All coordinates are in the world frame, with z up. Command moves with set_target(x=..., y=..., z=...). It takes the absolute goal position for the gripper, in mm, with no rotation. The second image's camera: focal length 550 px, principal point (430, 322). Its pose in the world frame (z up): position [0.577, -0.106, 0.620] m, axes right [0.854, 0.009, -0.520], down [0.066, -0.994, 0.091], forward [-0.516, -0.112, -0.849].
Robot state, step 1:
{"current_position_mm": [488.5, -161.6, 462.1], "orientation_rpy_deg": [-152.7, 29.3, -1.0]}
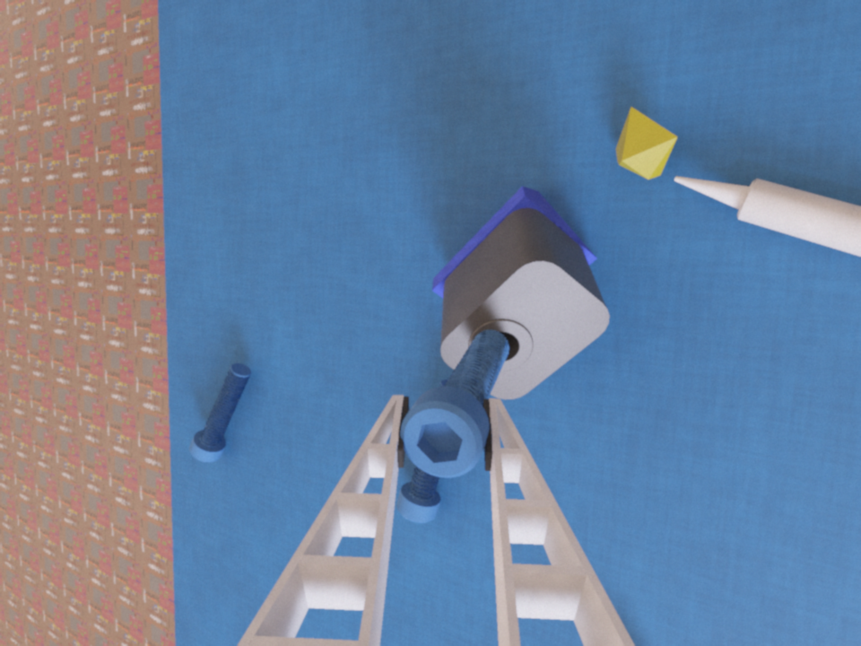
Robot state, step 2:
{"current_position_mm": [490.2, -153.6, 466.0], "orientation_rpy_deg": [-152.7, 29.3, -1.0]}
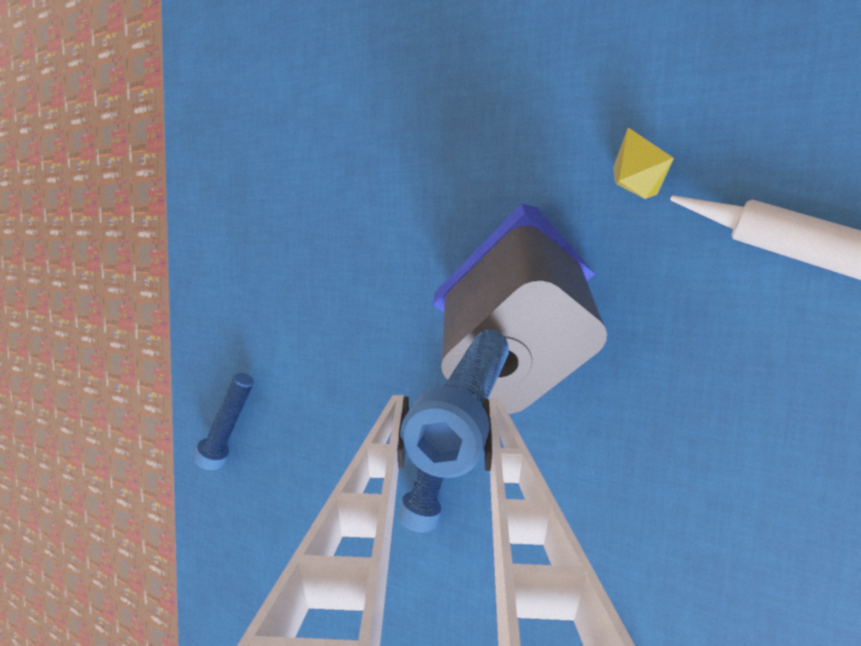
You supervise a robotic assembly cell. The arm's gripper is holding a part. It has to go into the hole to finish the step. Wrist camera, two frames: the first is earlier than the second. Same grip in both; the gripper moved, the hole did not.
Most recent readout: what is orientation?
[-152.7, 29.3, -1.0]
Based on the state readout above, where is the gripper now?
[490.2, -153.6, 466.0]
